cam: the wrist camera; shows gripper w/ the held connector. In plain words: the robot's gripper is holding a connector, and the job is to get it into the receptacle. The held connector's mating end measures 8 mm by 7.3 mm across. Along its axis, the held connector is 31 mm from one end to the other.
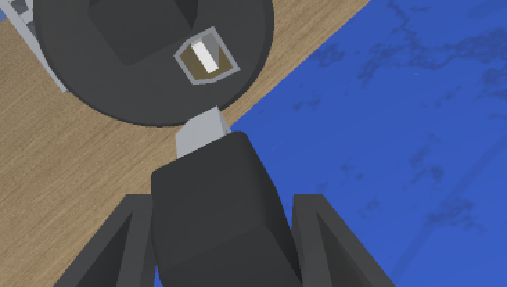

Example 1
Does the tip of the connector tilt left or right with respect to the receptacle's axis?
left
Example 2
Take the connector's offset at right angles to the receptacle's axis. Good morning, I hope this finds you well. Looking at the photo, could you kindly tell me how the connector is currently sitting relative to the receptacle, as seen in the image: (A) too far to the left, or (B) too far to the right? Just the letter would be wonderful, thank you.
B
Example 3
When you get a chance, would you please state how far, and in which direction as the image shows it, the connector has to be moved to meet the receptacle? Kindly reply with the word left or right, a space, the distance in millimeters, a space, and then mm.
left 1 mm
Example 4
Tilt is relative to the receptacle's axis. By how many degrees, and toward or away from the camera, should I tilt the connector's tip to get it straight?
5 degrees, toward the camera.
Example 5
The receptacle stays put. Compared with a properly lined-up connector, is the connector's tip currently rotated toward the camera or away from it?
The tip is rotated 5° away from the camera.
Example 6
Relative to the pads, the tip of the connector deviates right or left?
left
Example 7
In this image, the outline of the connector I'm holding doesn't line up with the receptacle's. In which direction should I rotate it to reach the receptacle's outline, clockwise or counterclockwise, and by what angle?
Counterclockwise, 3°.
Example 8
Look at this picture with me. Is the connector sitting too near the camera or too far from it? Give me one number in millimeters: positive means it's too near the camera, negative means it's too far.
+2 mm
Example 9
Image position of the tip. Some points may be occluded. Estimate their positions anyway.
x=206, y=138
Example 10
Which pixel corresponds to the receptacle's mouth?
x=204, y=59
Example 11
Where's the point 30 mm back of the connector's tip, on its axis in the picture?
x=232, y=279
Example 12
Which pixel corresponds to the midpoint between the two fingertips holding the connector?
x=224, y=219
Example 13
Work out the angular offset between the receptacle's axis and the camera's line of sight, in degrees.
26°
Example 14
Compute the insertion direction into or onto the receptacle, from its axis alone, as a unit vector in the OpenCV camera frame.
[0.00, -0.50, 0.87]
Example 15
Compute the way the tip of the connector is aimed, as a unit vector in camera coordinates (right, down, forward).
[-0.11, -0.43, 0.90]
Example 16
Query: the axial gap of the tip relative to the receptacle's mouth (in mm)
29 mm
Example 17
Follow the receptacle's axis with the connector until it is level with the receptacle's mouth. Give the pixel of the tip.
x=210, y=51
